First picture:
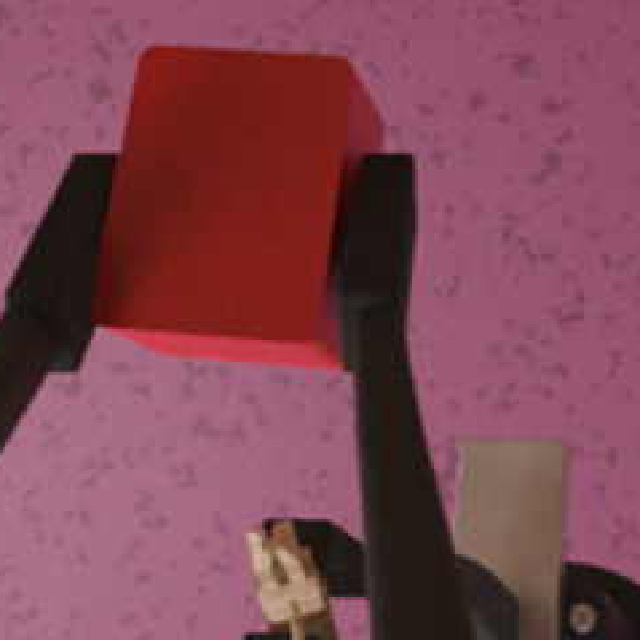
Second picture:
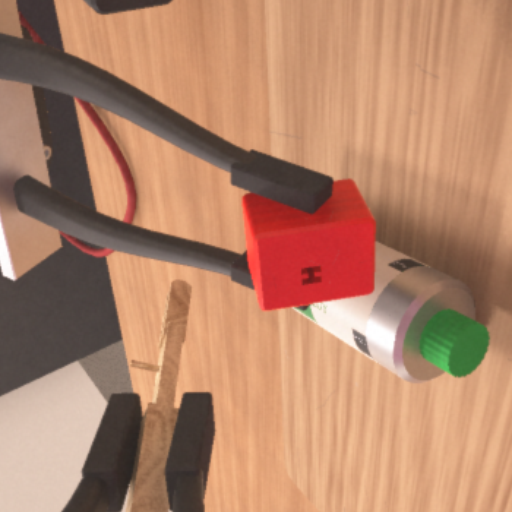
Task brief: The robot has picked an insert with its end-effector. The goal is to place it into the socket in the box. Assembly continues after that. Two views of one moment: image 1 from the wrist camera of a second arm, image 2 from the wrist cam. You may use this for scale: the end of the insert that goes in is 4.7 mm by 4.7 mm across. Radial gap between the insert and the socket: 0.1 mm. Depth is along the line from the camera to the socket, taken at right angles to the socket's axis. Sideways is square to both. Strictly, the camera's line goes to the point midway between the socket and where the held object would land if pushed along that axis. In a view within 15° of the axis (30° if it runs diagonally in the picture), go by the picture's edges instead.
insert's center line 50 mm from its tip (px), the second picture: (152, 472)
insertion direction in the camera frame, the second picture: [-0.18, -0.61, 0.77]
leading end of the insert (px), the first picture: (271, 541)
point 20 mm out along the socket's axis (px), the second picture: (330, 326)
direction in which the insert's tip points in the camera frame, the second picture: [0.00, -0.72, 0.69]
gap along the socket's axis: 3.5 mm
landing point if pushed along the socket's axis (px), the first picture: (263, 541)

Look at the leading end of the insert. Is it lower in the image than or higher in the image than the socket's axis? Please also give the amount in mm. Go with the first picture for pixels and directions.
lower, 27.1 mm

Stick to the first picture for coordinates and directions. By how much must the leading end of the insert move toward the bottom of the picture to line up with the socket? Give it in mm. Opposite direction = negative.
-27.1
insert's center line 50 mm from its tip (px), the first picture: (302, 618)
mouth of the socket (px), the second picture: (311, 275)
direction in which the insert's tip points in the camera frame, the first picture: [0.06, -0.52, -0.85]
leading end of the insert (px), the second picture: (180, 283)
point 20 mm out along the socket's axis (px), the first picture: (294, 277)
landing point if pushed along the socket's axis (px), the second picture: (179, 274)

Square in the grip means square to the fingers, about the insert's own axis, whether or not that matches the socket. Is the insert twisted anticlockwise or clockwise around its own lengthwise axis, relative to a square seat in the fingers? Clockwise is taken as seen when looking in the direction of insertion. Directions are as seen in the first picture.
clockwise

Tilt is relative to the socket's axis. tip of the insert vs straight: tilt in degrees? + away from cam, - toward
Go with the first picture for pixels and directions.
-3°
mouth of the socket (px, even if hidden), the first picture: (254, 243)

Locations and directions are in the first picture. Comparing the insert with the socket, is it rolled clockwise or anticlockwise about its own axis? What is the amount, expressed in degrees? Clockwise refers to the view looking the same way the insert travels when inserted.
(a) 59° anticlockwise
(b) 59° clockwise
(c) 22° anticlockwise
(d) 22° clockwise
d

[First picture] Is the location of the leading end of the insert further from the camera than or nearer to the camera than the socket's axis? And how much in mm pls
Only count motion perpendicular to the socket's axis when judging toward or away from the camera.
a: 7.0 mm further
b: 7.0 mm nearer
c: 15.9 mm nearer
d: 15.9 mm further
c

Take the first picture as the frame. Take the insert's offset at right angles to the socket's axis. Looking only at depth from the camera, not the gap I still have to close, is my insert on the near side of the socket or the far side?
It's on the near side.

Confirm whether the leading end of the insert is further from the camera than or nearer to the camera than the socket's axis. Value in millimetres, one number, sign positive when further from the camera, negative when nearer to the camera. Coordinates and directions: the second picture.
-9.3

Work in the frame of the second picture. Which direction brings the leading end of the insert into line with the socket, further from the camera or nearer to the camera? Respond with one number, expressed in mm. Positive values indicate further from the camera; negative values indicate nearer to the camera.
9.3

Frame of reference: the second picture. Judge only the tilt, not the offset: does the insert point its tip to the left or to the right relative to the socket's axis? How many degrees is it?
right, 12°

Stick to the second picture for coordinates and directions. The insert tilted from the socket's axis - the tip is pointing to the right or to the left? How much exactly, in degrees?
right, 12°

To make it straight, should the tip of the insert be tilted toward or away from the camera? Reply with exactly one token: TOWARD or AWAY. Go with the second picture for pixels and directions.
AWAY

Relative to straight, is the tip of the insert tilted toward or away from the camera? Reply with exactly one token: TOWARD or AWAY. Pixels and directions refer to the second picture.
TOWARD
